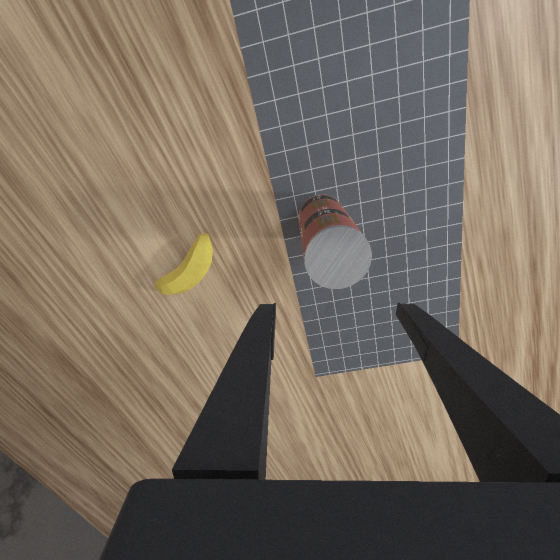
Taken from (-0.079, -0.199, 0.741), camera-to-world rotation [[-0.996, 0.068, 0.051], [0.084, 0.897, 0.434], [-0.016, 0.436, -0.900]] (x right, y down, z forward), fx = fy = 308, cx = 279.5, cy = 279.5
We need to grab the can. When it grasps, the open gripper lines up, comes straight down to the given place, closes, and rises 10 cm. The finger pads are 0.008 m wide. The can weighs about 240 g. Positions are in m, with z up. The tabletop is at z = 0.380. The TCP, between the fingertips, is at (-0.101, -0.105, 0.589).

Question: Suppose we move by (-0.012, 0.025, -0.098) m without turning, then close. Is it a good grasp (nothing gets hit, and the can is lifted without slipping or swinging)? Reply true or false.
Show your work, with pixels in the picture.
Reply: Open fingertips: (294, 274) and (372, 274)
Their height above the table: 0.110 m
Way in: clear.
The fingers overlap it by 0.024 m from their tips.
They meet a corner or a slope.
That's too steep for friction to hold.
Answer: false
